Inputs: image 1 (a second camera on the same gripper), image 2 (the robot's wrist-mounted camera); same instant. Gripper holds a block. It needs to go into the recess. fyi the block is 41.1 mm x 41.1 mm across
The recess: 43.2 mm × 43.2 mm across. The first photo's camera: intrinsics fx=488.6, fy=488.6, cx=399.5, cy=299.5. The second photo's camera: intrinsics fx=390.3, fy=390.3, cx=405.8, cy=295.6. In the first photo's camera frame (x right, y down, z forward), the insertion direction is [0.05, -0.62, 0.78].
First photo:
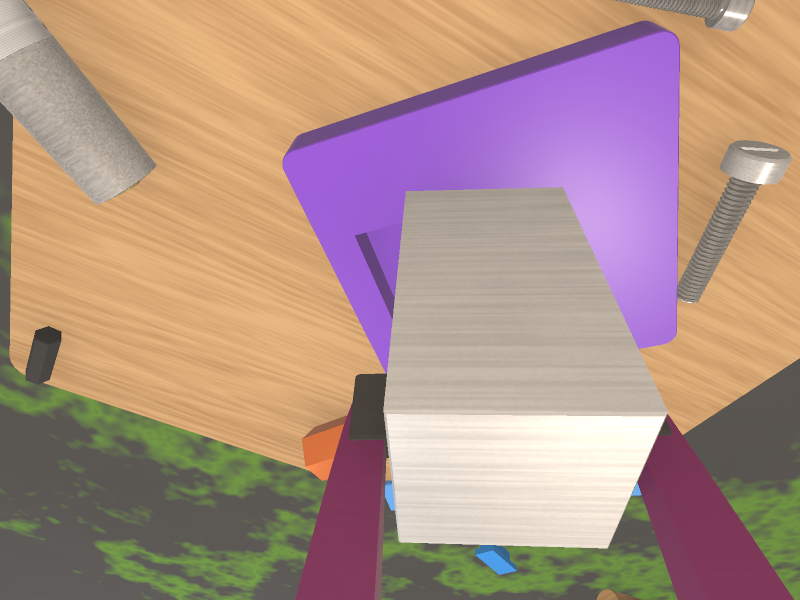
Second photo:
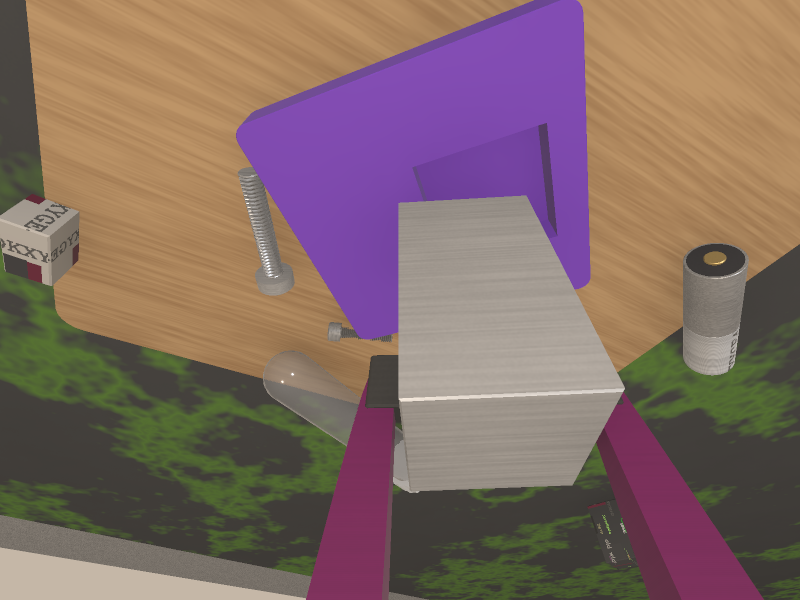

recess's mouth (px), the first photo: (441, 274)
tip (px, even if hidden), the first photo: (479, 253)
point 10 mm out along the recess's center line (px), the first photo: (441, 293)
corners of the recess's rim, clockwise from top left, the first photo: (354, 235), (493, 198), (520, 309), (399, 335)
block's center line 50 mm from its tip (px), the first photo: (496, 383)
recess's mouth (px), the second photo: (489, 204)
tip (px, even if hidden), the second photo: (459, 250)
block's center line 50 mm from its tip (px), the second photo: (481, 361)
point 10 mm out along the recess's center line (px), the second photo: (494, 218)
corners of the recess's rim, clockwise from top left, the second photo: (412, 167), (547, 122), (557, 236), (445, 266)
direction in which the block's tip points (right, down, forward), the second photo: [-0.01, -0.67, 0.74]
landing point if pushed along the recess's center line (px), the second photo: (457, 237)
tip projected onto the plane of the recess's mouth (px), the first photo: (477, 238)
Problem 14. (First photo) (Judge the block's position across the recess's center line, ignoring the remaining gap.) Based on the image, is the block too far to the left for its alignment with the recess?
No
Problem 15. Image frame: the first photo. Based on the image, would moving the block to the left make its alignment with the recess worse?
No
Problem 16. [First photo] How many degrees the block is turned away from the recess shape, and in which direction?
15° clockwise
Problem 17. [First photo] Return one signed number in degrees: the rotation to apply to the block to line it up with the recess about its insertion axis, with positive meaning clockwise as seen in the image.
-15
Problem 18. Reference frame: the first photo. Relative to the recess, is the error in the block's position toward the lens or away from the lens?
Toward the lens
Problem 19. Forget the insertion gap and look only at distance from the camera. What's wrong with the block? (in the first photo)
Too close to the camera.
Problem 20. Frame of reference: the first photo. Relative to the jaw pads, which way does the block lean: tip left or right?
right
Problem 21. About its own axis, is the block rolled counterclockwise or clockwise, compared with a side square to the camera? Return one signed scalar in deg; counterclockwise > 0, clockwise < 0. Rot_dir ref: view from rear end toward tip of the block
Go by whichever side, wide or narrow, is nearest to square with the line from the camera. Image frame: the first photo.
-9
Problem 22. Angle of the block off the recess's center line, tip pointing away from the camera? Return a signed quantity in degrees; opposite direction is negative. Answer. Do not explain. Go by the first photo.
0
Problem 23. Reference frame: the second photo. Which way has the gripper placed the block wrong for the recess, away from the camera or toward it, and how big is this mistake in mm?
Away from the camera, 9.6 mm.
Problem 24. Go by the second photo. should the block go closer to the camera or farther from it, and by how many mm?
closer to the camera, 9.6 mm
